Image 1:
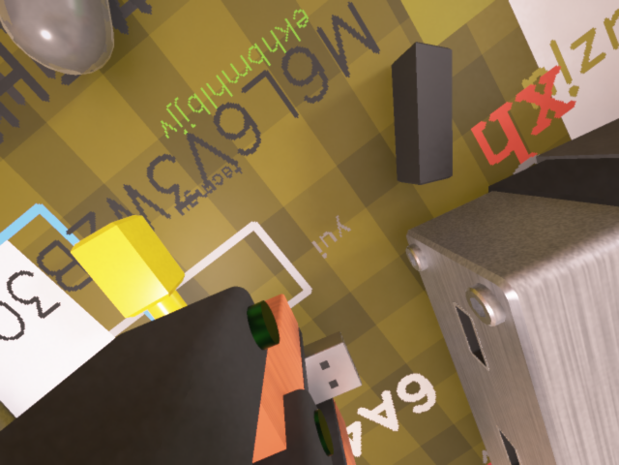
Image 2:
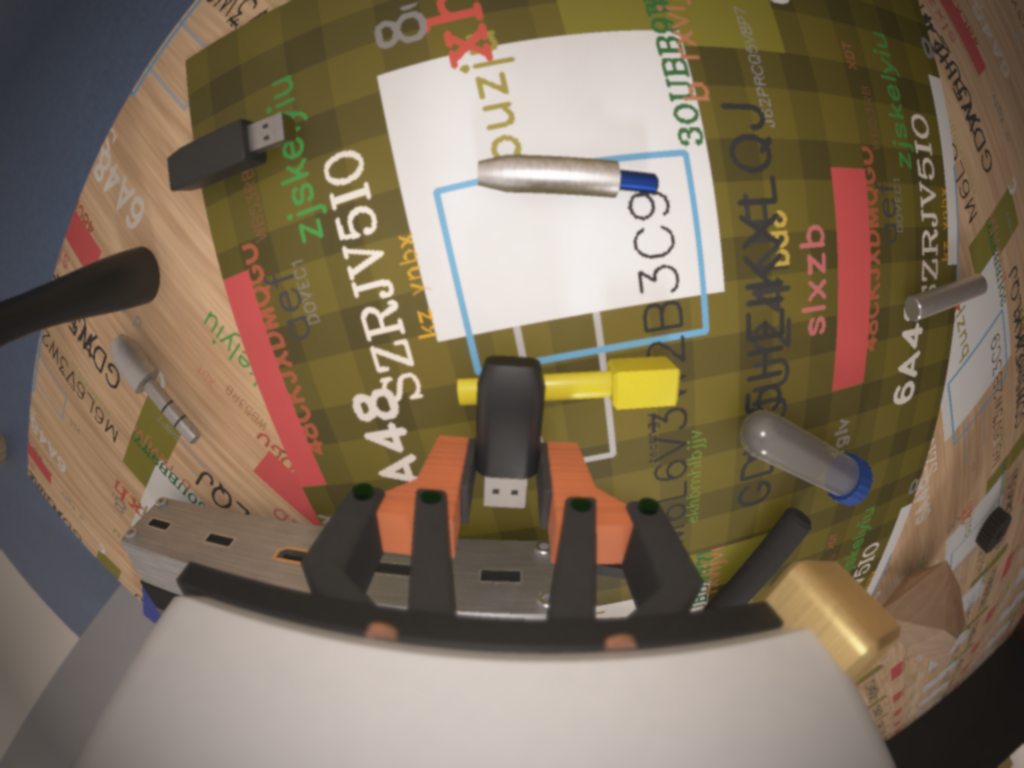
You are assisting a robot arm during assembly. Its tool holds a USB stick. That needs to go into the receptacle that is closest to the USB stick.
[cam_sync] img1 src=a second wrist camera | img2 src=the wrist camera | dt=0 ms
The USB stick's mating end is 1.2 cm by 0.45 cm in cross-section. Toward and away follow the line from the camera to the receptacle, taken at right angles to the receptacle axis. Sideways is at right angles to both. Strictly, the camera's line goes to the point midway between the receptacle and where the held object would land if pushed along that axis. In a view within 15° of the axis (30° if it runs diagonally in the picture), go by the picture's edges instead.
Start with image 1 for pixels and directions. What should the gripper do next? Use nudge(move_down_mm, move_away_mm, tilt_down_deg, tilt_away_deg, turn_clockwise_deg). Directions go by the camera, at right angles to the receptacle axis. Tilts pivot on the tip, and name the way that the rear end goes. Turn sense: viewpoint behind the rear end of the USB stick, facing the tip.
nudge(5.5, -5.3, 1, 1, 0)
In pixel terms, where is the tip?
[351, 357]
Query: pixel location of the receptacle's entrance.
[470, 335]
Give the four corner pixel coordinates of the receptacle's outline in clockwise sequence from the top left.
[454, 304], [469, 316], [487, 367], [471, 352]
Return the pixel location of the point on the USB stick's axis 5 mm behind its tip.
[330, 366]
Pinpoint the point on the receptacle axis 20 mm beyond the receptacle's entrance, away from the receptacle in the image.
[378, 377]
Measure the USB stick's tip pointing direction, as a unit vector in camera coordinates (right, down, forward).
[0.92, -0.39, -0.01]
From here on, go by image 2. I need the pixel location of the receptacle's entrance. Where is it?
[500, 576]
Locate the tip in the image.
[504, 502]
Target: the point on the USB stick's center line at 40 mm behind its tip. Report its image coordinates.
[512, 374]
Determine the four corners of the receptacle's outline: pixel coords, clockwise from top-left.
[481, 570], [520, 571], [520, 582], [480, 580]
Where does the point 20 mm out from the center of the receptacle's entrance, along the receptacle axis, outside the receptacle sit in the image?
[501, 529]
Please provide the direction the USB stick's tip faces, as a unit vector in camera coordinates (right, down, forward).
[-0.05, 0.93, 0.37]
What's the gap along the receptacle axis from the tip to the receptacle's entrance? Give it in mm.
23.7 mm
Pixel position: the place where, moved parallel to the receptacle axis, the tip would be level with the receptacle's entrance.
[503, 559]
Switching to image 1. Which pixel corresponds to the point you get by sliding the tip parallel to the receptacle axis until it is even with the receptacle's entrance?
[448, 313]
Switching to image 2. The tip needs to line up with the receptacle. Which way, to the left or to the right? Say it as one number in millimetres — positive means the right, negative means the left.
-0.9
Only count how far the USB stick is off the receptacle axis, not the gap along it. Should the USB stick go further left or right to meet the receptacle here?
left
